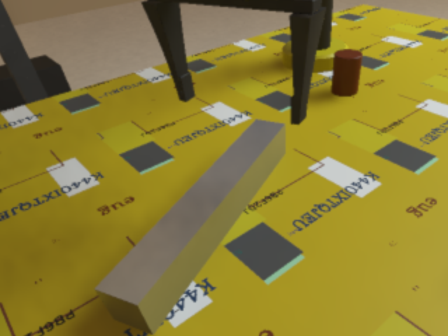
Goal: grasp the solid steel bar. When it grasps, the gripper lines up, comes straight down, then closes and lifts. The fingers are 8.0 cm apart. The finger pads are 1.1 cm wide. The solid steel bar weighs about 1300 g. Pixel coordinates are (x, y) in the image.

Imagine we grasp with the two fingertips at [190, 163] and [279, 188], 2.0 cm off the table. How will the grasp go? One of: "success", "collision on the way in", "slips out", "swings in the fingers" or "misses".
swings in the fingers
